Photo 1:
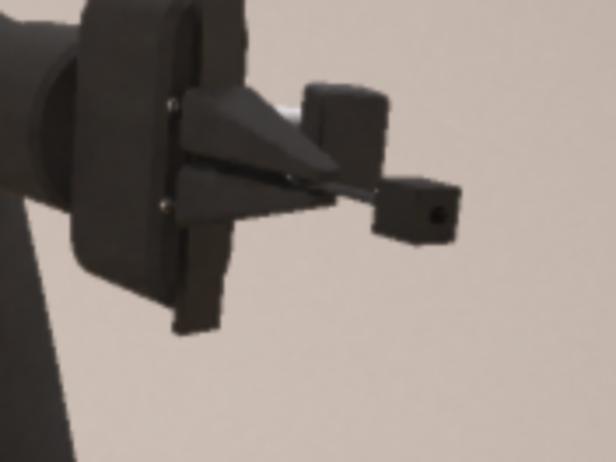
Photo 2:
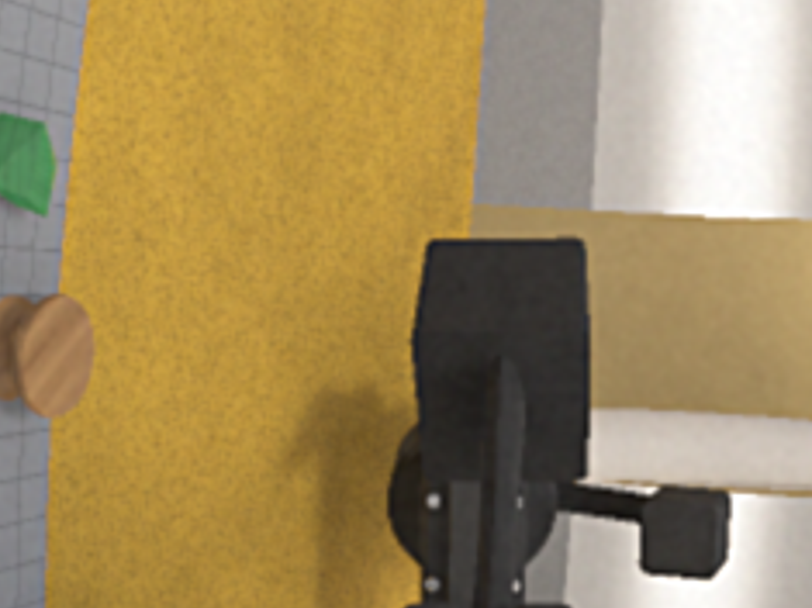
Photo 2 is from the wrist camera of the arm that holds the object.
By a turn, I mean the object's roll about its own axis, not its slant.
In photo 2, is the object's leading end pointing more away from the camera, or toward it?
away
